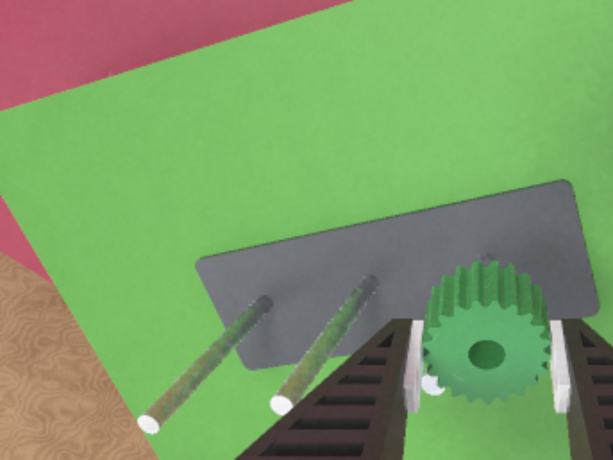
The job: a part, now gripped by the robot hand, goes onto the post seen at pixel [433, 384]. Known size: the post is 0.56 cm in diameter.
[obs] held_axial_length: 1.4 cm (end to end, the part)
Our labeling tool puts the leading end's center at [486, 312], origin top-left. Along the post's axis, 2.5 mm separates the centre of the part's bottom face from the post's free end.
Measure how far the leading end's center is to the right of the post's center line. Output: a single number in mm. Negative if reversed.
4.8

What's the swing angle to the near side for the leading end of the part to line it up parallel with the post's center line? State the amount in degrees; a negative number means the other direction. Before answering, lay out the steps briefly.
Leading end at [486, 312]
10 mm back along its center line: [486, 342]
If it were straight, that would be at [477, 337]
The difference has a component of 1.4 px to the far side
At about 4.47 px/mm, that's 1.4 / 4.47 = 0.3 mm
Its tail end leans asin(0.3 / 10) = 2° that way, so its leading end points to the near side
Answer: -2

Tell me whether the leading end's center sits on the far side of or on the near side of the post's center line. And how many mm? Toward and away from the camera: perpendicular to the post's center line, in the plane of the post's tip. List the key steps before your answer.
Leading end at [486, 312], post at [433, 384]
Gap along the axis ≈ 2.5 mm
Pushed straight on, it lands at [488, 306]
Its miss has a component of 92.8 px to the near side
Scale that way ≈ 3.93 px/mm
Offset = 92.8 / 3.93 = 23.6 mm
Answer: 23.6 mm to the near side

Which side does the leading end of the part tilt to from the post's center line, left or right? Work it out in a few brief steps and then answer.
Leading end at [486, 312]
10 mm back along its center line: [486, 342]
If it were straight, that would be at [477, 337]
The difference has a component of 10.3 px right
At about 5.27 px/mm, that's 10.3 / 5.27 = 2.0 mm
Its tail end leans asin(2.0 / 10) = 12° that way, so its leading end points left
Answer: Left

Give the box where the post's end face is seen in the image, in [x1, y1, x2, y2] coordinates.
[420, 373, 445, 394]

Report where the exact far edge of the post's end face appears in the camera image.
[429, 393]

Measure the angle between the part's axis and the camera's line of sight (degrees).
34

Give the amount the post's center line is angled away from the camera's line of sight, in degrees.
37

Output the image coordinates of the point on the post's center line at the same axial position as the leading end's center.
[430, 390]
